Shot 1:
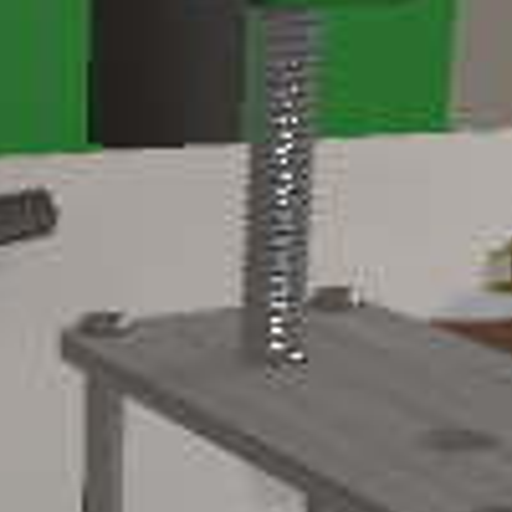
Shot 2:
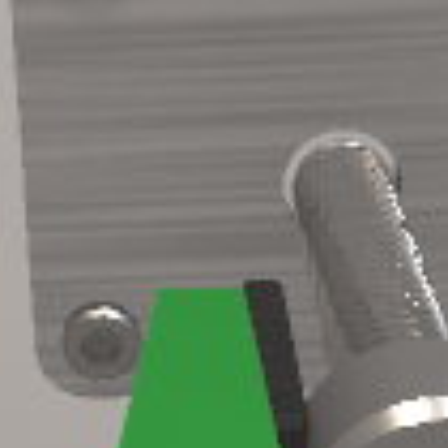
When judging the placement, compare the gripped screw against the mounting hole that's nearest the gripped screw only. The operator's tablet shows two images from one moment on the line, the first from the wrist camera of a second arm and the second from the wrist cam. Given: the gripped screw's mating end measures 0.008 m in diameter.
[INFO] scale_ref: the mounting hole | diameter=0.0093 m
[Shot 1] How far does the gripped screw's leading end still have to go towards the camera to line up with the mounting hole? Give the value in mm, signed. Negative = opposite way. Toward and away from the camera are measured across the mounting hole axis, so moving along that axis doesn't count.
0.1
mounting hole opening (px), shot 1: (270, 357)
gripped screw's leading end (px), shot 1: (271, 355)
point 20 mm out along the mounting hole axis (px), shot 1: (278, 182)
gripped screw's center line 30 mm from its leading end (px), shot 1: (283, 88)
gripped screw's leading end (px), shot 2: (341, 186)
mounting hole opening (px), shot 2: (341, 187)
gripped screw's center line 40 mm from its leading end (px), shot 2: (410, 424)
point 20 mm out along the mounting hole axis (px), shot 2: (373, 289)
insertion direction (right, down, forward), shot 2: [0.00, -0.39, 0.92]
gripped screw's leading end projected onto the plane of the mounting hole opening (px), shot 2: (341, 185)
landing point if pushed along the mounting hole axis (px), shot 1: (271, 357)
